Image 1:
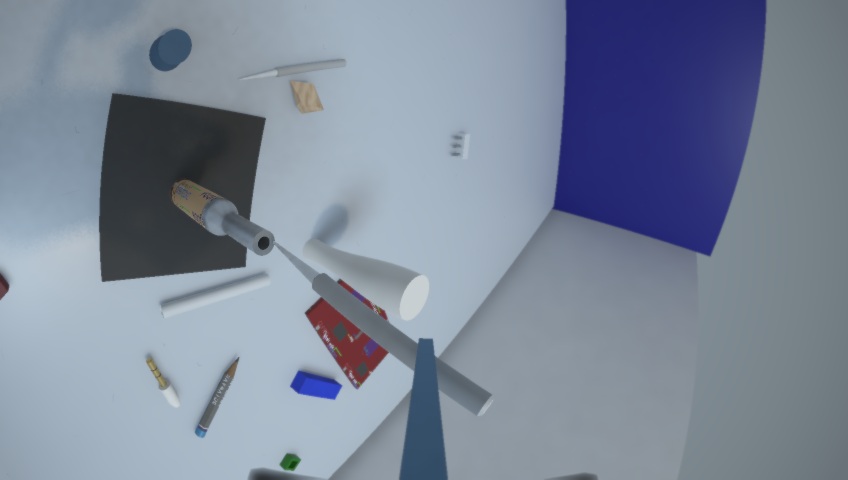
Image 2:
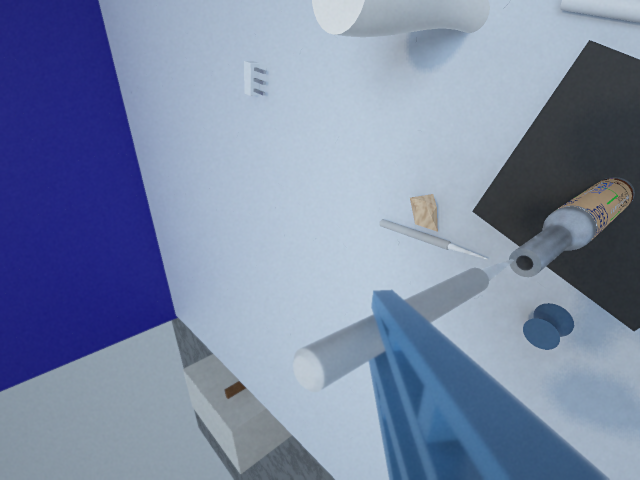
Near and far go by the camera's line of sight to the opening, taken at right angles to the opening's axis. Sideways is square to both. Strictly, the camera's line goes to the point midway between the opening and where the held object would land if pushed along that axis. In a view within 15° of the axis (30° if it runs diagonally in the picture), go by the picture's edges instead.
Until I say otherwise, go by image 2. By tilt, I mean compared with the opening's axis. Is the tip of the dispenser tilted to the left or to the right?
The tip is tilted to the left.
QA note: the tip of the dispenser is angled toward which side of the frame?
Left
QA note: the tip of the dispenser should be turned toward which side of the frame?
Right
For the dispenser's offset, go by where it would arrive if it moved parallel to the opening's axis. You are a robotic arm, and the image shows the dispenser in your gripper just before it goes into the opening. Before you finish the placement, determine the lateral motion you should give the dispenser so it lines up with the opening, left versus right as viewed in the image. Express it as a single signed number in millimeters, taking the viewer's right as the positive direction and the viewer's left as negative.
+4 mm
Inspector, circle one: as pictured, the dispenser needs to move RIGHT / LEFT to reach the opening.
Right
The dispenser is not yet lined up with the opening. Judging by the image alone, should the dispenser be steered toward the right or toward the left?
Toward the right
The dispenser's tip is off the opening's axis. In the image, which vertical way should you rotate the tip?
Up
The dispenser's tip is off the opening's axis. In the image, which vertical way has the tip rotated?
Down
